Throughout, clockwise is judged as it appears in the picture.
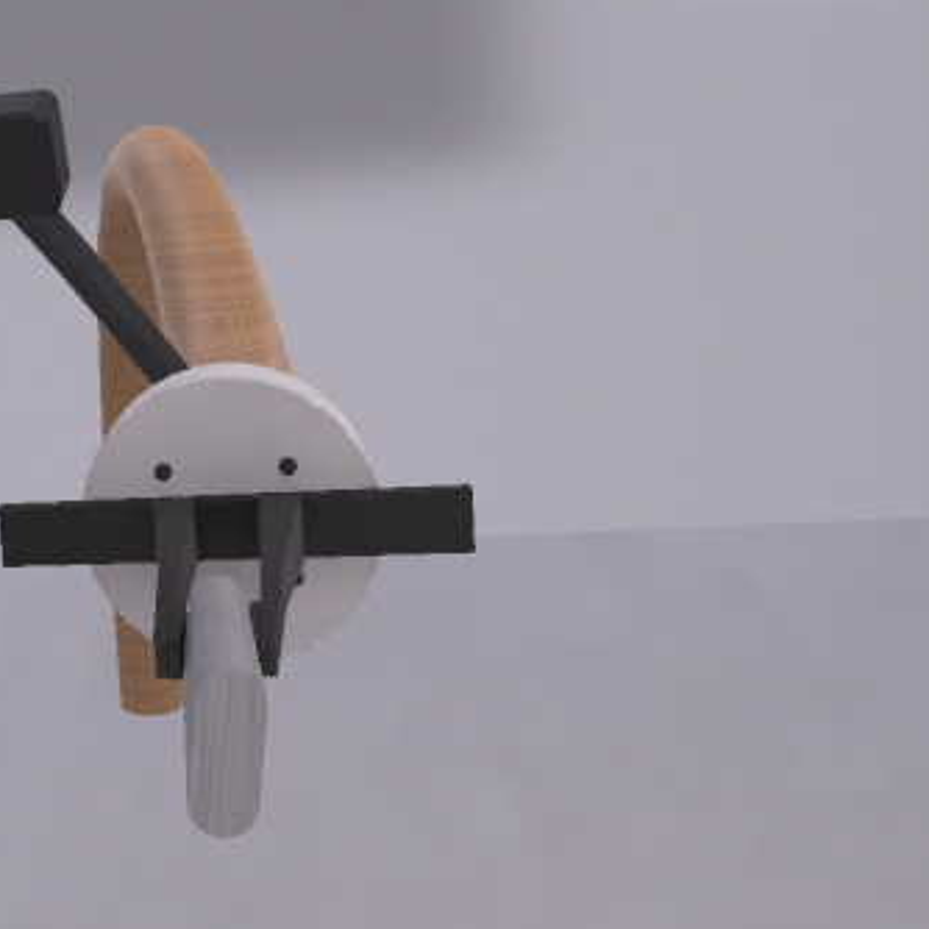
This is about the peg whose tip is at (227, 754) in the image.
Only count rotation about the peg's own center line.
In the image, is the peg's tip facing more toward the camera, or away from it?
Toward
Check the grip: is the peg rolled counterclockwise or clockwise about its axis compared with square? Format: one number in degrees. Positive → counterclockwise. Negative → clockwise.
-8.2
